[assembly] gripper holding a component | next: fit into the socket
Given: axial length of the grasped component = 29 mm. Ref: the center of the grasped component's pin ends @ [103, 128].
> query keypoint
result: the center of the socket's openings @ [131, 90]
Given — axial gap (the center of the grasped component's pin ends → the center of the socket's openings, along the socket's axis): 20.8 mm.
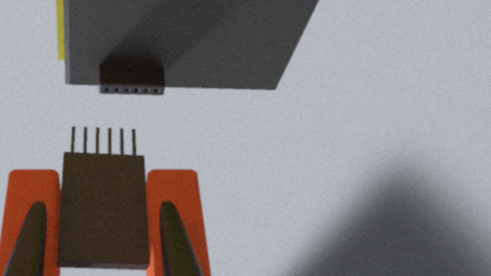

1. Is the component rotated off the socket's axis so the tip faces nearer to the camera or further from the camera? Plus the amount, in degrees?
Nearer, 1°

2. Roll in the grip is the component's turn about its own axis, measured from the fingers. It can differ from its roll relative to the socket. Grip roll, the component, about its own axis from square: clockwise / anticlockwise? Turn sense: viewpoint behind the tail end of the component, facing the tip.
Clockwise

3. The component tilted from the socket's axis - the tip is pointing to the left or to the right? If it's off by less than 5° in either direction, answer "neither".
neither

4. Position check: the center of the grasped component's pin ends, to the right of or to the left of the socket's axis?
Left

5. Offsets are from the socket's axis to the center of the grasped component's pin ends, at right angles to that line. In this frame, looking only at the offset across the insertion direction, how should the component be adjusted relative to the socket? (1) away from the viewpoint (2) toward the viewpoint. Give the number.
1

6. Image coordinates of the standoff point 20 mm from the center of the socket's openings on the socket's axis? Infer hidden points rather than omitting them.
[135, 158]

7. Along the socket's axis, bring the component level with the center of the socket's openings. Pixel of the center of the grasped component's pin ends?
[103, 55]

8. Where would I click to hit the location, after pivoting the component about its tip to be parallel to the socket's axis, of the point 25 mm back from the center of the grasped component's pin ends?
[103, 245]
